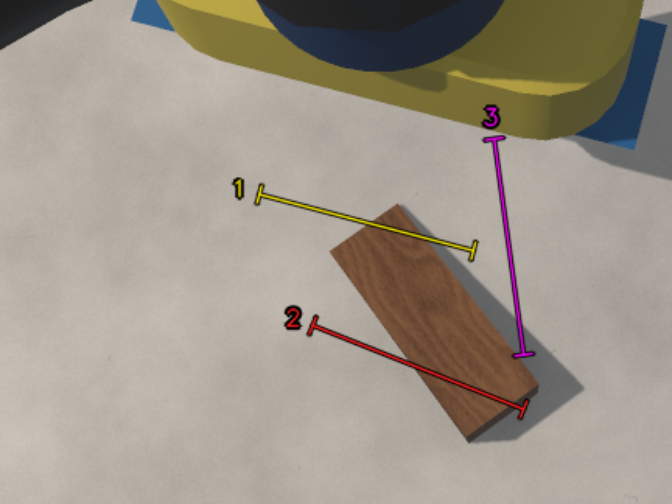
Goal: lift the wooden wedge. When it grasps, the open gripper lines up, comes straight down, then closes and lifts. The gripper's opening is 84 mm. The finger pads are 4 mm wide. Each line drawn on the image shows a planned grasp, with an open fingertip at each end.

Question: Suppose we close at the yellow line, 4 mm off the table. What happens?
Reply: A finger catches its edge, and pushes it aside.
